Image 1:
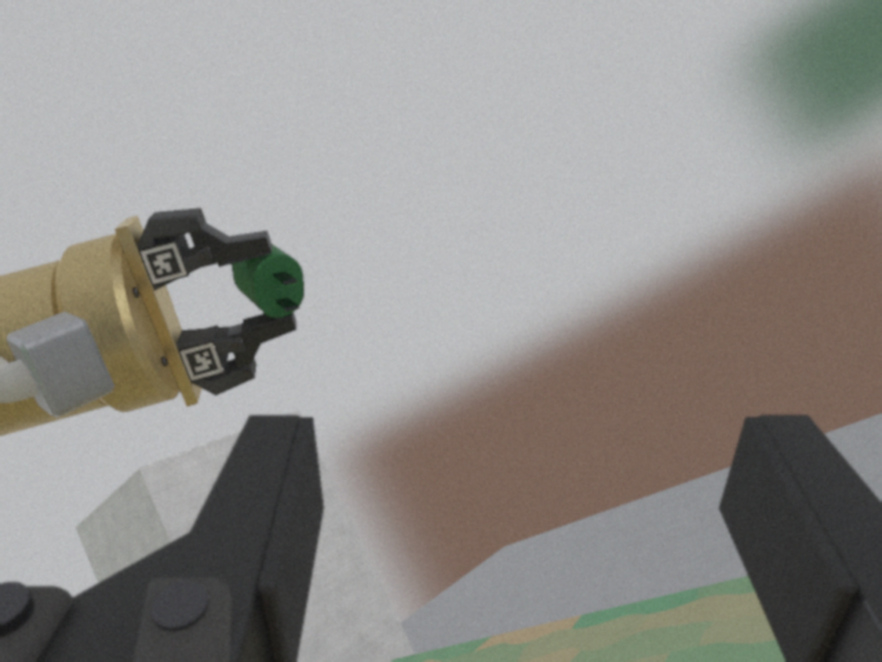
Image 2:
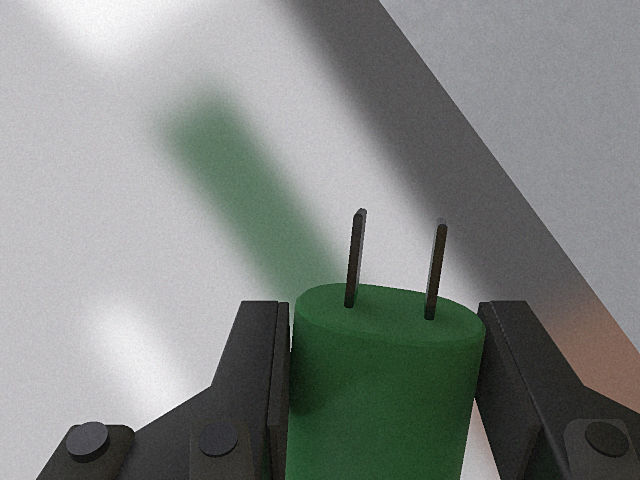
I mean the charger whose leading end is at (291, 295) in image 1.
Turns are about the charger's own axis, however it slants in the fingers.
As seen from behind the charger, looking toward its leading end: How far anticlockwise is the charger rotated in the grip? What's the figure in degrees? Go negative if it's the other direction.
11
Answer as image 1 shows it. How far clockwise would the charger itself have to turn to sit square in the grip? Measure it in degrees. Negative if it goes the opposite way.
-11
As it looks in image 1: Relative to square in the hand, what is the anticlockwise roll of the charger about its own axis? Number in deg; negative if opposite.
-11
